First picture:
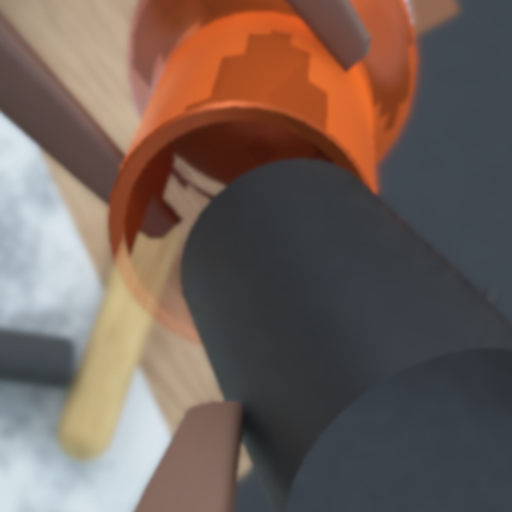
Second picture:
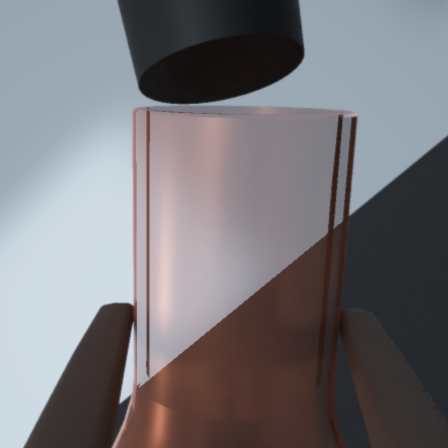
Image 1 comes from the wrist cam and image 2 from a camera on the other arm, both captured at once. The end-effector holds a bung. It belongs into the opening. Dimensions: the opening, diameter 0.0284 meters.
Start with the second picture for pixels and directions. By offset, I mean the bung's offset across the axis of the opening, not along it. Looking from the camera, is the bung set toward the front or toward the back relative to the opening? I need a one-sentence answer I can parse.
It is set toward the back.

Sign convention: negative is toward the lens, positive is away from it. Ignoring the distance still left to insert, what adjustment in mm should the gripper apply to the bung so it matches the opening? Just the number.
-3.6

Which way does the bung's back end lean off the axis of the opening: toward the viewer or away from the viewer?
away

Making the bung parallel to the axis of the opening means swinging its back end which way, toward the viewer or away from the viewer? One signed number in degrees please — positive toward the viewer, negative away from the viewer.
20

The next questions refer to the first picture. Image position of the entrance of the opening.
(243, 236)

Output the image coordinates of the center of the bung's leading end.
(284, 258)

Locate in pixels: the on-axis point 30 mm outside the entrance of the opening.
(222, 361)

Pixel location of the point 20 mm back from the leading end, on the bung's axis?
(350, 355)

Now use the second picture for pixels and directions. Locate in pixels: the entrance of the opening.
(243, 109)

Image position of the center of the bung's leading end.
(220, 73)

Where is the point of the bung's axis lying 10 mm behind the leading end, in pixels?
(209, 8)

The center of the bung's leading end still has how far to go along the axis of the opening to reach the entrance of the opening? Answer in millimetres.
5.0 mm

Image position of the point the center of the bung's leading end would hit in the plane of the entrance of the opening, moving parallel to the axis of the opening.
(219, 108)

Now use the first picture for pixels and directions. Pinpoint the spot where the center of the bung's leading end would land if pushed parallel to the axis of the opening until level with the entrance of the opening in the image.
(285, 240)

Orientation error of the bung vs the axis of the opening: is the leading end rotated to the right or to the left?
left

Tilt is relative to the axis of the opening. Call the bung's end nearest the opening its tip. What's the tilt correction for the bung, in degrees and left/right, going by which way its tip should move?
23° right
